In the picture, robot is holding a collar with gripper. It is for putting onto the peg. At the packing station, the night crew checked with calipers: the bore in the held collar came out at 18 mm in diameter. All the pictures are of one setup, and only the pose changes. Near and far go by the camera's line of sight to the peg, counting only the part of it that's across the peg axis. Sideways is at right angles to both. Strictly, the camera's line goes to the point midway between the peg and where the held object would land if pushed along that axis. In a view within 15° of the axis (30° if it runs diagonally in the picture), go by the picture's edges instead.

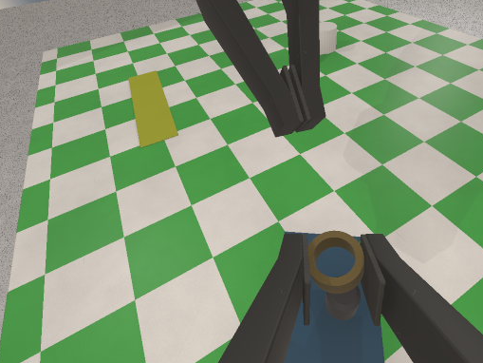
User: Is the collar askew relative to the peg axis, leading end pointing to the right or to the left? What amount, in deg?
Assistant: Right, 8 degrees
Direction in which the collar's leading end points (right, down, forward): [0.21, 0.68, 0.70]
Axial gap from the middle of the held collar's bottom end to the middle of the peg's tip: 2.2 mm

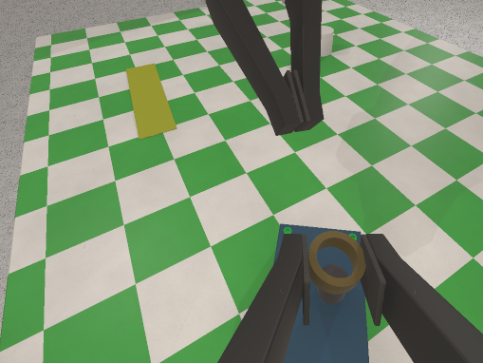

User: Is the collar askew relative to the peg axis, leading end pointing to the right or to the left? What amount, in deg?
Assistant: Left, 6 degrees

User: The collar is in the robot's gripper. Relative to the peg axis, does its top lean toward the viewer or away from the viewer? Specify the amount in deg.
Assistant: Away, 2 degrees
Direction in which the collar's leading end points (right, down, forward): [-0.10, 0.68, 0.73]
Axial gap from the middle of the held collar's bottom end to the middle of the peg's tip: 11.1 mm

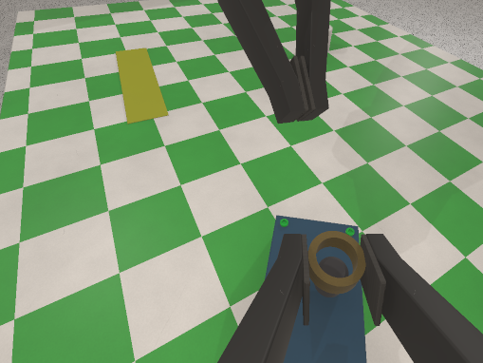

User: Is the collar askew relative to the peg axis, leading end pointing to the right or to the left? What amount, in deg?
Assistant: 0 degrees

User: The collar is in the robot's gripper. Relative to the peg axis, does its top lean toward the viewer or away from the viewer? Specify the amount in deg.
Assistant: 0 degrees
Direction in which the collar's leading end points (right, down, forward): [-0.08, 0.68, 0.73]
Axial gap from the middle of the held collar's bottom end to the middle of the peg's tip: 4.9 mm

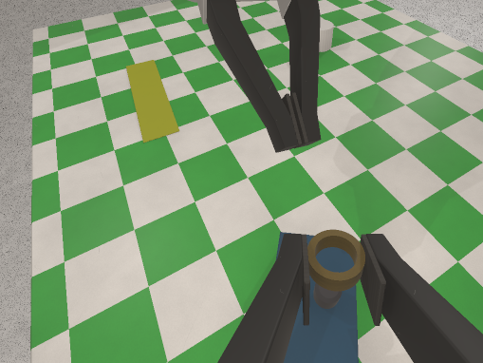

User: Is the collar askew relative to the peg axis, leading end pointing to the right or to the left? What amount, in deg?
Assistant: Right, 6 degrees

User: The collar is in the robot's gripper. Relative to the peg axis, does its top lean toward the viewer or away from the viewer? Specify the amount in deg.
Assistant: Away, 11 degrees
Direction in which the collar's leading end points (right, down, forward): [0.02, 0.78, 0.63]
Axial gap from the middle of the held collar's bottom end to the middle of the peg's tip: 30.6 mm

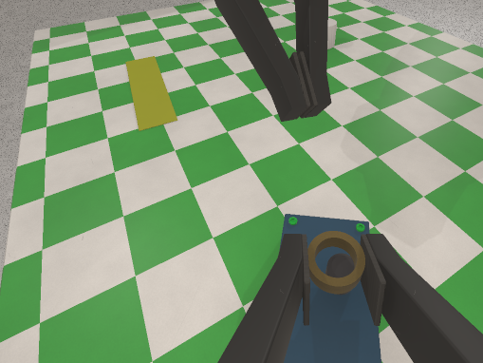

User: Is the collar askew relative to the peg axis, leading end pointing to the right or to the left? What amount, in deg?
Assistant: Right, 2 degrees
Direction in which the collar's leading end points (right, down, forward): [0.04, 0.68, 0.73]
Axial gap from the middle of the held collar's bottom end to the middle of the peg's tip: 1.9 mm

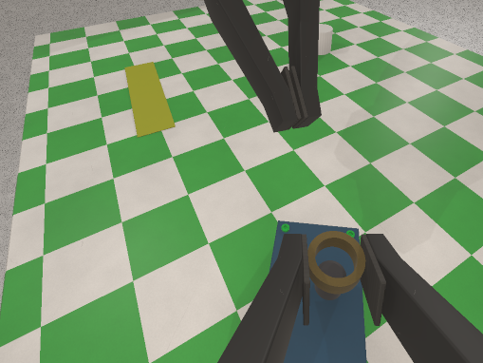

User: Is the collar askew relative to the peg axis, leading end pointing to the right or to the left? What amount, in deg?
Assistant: 0 degrees

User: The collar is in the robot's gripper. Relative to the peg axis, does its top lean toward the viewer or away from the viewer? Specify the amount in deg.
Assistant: 0 degrees
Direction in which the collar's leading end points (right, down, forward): [0.01, 0.68, 0.73]
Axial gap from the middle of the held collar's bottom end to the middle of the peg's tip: 9.5 mm

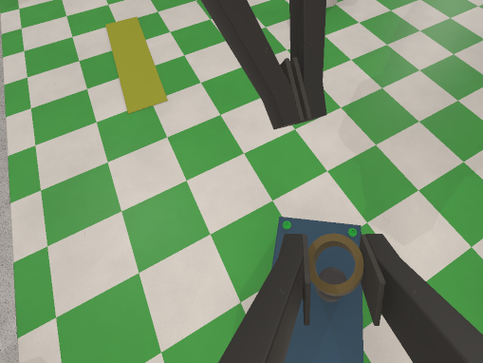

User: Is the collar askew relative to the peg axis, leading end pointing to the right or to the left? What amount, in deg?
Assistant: Right, 13 degrees

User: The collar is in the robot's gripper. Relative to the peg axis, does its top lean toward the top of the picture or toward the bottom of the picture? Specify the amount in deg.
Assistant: 0 degrees
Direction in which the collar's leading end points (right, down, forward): [0.22, 0.51, 0.83]

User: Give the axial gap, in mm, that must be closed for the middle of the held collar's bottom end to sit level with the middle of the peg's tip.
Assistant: Can't tell exactly when looking along the axis: about 0 to 14 mm. A look from the side would help.

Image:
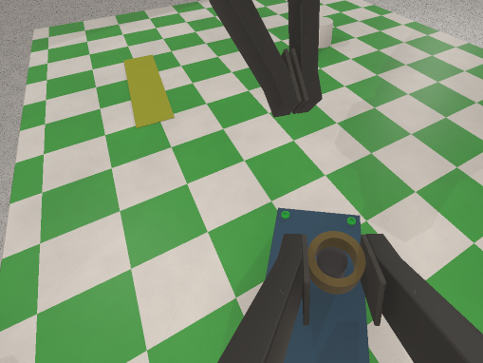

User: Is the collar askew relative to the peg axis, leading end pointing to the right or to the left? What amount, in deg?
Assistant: Left, 1 degree

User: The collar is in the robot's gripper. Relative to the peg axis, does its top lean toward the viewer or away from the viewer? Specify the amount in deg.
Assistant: 0 degrees
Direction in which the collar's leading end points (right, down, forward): [0.00, 0.67, 0.74]
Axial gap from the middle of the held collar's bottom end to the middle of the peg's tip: 2.0 mm
